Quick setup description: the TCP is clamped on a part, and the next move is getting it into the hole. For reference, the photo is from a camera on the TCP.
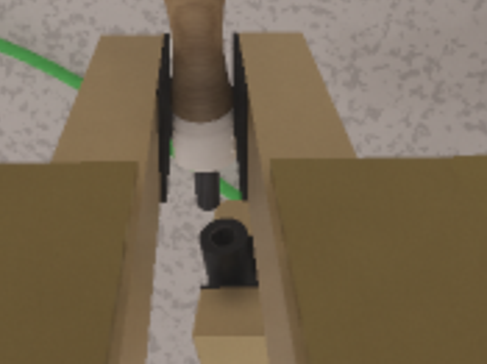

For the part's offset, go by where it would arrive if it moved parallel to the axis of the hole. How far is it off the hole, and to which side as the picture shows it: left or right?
2.0 mm to the left
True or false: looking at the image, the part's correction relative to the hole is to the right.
True
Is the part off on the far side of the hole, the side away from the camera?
No
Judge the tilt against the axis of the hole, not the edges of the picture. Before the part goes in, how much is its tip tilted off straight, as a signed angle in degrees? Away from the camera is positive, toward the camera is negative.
+11°
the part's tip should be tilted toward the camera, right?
yes
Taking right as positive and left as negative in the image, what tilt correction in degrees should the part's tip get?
6°
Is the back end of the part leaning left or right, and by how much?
Right, 6°
